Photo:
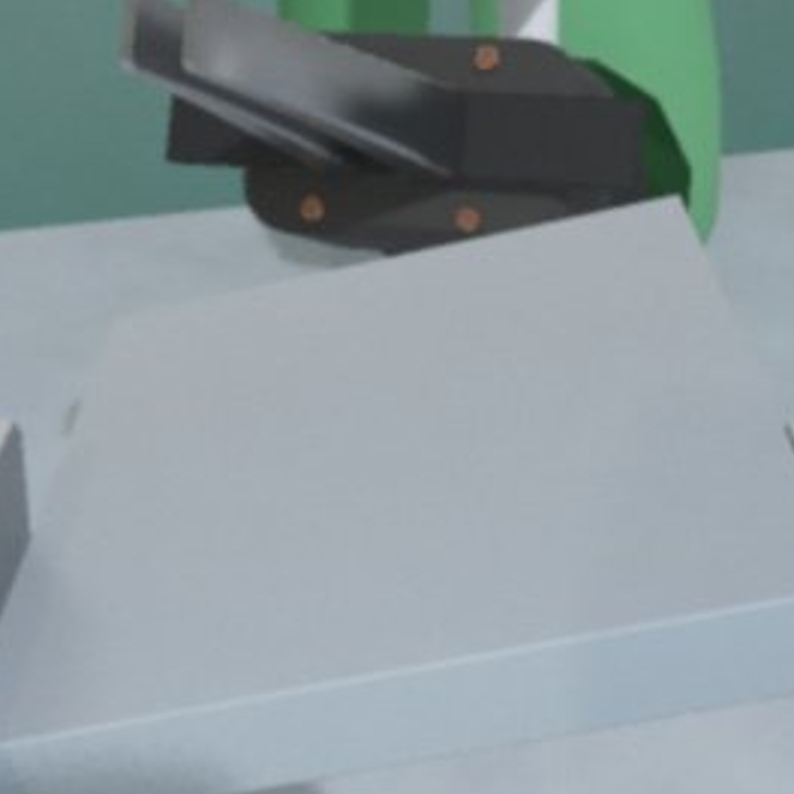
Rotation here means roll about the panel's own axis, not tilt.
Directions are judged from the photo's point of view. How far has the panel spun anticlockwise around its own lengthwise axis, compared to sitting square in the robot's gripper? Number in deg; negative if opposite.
13
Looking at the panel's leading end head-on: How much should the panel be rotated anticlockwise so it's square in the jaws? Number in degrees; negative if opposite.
13
